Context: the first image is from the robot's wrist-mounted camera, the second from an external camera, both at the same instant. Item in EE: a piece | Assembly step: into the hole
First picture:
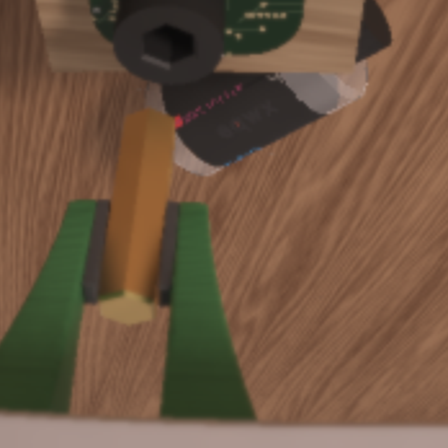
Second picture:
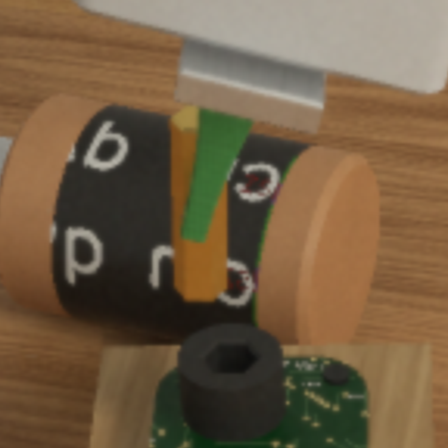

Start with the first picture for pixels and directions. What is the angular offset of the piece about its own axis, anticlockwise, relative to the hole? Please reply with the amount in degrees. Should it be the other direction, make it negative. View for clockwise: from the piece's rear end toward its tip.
-1
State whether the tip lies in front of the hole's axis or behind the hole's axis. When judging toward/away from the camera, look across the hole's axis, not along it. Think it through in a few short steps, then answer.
The first picture: tip at (151, 124), hole at (168, 47)
The second picture: tip at (200, 289), hole at (230, 356)
Let g be the gap along the axis, d the offset away from the first picture's camera, and s the offset to the right in the first picture
s ≈ -1.8 mm
In the first picture it looks 13.7 mm out along the axis: 0.71 g + 0.7 d + 0.01 s = 13.7
In the second picture it looks -4.5 mm across the axis (right is positive): -0.98 d - 0.21 s = -4.5
Solving: g = 14.4 mm, d = 5.0 mm
Final answer: behind
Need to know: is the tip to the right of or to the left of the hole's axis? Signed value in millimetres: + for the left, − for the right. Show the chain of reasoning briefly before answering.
Tip at (151, 124), hole at (168, 47)
Gap along the axis ≈ 14.2 mm
Pushed straight in, it lands at (156, 65)
Its miss has a component of 10.1 px to the left
Scale that way ≈ 5.46 px/mm
Offset = 10.1 / 5.46 = 1.8 mm
Final answer: 1.8
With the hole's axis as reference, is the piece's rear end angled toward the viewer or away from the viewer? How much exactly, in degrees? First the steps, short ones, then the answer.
Tip at (151, 124)
30 mm back along its center line: (132, 268)
If it were straight, that would be at (138, 274)
The difference has a component of 4.9 px toward the viewer
At about 3.23 px/mm, that's 4.9 / 3.23 = 1.5 mm
Its rear end leans asin(1.5 / 30) = 3° that way, so its tip points away from the viewer
Final answer: toward, 3°
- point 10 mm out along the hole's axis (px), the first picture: (164, 88)
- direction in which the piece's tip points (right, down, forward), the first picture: [0.06, -0.80, 0.59]
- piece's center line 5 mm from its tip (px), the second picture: (200, 267)
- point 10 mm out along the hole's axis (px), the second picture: (227, 315)
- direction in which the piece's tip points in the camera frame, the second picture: [-0.10, 0.75, 0.65]
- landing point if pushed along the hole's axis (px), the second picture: (205, 348)
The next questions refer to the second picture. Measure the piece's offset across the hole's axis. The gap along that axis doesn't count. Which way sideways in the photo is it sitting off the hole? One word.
left
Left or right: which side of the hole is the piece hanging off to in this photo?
left
